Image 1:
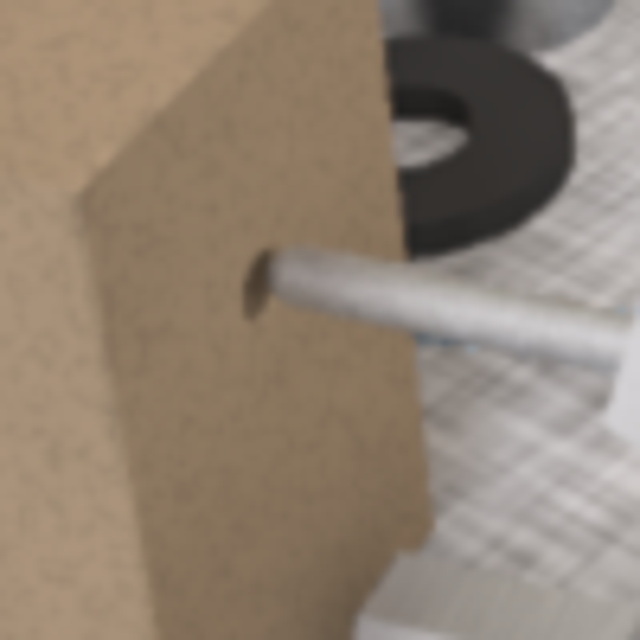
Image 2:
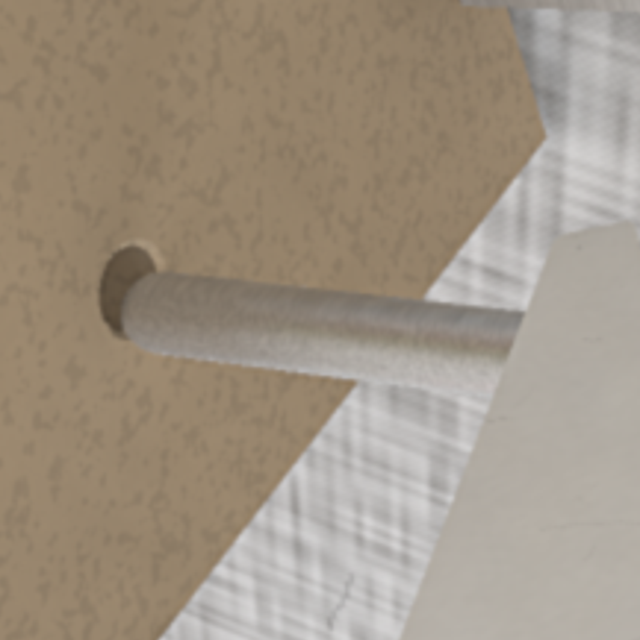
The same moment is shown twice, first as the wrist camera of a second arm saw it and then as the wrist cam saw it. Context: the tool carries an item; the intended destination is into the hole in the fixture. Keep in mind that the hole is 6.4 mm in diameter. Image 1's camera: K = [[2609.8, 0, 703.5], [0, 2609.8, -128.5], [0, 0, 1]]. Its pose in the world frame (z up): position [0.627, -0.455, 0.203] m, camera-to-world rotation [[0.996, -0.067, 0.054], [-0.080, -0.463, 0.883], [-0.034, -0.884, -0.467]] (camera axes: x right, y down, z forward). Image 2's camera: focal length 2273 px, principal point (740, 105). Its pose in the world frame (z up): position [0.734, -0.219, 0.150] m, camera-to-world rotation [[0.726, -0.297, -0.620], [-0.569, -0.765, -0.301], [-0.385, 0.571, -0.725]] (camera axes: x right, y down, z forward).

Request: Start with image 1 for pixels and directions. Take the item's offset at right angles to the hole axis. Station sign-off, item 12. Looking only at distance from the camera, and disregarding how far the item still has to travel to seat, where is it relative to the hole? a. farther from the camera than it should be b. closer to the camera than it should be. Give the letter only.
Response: b
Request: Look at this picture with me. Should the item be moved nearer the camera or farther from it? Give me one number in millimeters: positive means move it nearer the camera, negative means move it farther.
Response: -1.3 mm
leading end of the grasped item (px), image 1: (273, 270)
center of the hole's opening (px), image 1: (262, 286)
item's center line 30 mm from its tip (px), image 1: (568, 332)
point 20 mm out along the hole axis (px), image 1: (454, 327)
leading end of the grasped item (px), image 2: (131, 308)
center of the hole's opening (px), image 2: (134, 289)
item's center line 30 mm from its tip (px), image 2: (490, 352)
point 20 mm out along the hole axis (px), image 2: (363, 316)
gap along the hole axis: 1.4 mm
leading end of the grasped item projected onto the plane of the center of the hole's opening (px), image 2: (116, 307)
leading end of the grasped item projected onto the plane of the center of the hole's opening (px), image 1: (260, 267)
